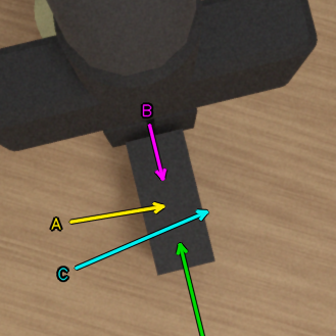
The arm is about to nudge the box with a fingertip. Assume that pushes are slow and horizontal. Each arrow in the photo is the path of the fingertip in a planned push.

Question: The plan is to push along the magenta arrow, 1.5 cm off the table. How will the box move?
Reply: It slides along with almost no turn.
